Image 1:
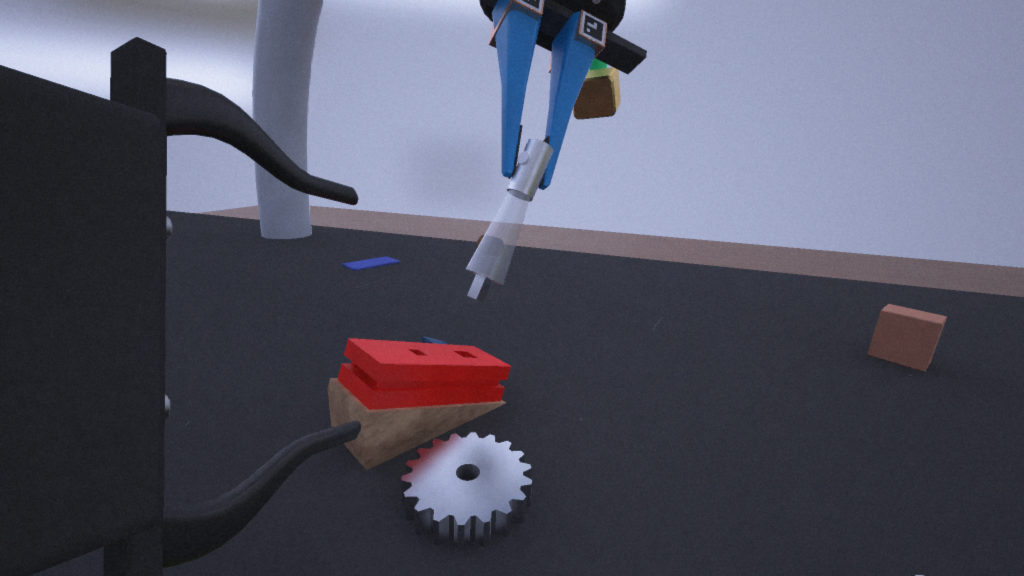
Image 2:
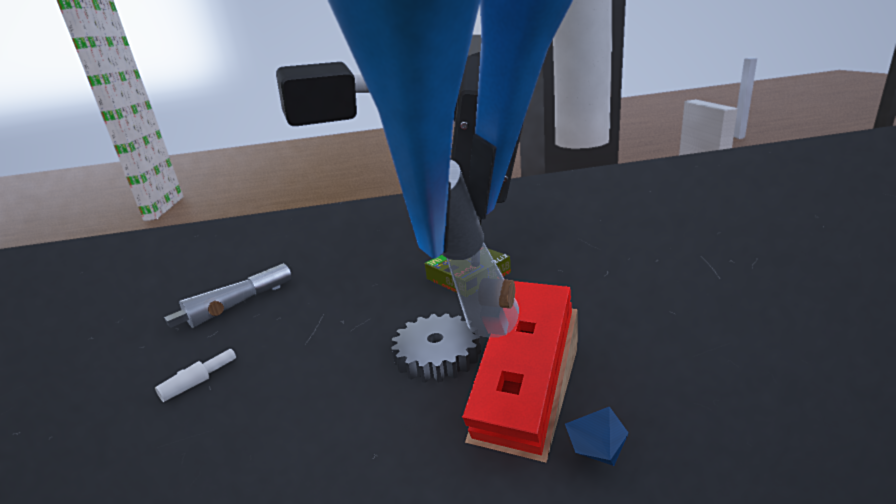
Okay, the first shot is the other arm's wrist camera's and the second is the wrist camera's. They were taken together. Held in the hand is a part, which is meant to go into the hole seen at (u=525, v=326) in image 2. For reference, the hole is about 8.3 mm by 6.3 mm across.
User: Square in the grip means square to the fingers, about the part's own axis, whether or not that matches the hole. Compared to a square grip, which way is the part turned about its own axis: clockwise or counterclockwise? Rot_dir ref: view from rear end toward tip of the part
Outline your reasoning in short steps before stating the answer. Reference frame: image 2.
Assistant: Across its tip, its midline runs from (489, 327) to (507, 329)
Square in the fingers, that would run from (491, 324) to (505, 333)
So it's rolled about 27° counterclockwise
So: counterclockwise
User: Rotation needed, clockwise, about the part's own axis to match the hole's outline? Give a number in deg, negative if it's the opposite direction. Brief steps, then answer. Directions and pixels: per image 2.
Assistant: Across its tip, its midline runs from (489, 327) to (507, 329)
Matched to the hole, that would run from (489, 327) to (507, 330)
So it's rolled about 1° counterclockwise
So: 1
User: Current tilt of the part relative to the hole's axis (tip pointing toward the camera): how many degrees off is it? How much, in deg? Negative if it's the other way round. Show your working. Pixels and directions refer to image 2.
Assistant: Tip at (498, 328)
50 mm back along its center line: (467, 256)
If it were straight, that would be at (475, 236)
The difference has a component of 16.4 px toward the camera
At about 2.09 px/mm, that's 16.4 / 2.09 = 7.8 mm
Its rear end leans asin(7.8 / 50) = 9° that way, so its tip points away from the camera
So: -9
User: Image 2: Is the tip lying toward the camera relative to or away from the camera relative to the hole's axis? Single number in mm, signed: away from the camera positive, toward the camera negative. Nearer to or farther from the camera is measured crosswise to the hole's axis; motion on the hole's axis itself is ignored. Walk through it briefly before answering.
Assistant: Image 2: tip at (498, 328), hole at (525, 326)
Image 1: tip at (475, 299), hole at (417, 352)
Let g be the gap along the axis, d the offset away from image 2's camera, and s the offset to the right in image 2
s ≈ -11.5 mm
In image 2 it looks 0.9 mm out along the axis: 0.61 g + 0.79 d + 0.03 s = 0.9
In image 1 it looks 32.2 mm out along the axis: 0.97 g - 0.22 d + 0.13 s = 32.2
Solving: g = 29.9 mm, d = -21.5 mm
So: -21.5
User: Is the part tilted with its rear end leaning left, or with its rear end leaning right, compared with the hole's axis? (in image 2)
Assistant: left
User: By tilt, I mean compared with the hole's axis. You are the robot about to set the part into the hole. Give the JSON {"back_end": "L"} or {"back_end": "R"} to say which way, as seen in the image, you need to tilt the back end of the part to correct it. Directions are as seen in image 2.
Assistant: {"back_end": "R"}
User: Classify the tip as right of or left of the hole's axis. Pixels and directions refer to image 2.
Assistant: left
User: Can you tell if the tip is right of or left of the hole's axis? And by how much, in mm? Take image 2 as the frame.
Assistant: 11.5 mm left
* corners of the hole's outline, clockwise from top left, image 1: (407, 349), (418, 349), (428, 355), (417, 355)
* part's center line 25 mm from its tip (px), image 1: (494, 253)
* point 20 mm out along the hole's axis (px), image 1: (429, 311)
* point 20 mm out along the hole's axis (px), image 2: (520, 299)
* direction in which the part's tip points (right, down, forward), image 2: [0.28, 0.58, 0.77]
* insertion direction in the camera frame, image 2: [0.22, 0.71, 0.67]
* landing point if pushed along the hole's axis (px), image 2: (509, 370)
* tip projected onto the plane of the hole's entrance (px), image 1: (459, 355)
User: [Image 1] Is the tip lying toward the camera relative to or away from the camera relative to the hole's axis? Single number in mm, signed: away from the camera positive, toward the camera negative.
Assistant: 13.8
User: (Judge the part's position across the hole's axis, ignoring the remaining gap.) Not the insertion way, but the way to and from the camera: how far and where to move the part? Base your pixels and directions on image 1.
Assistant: 13.8 mm closer to the camera
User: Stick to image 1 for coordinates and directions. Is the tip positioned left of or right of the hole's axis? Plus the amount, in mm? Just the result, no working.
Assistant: 19.8 mm right
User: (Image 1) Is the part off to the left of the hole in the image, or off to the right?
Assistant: It's off to the right.
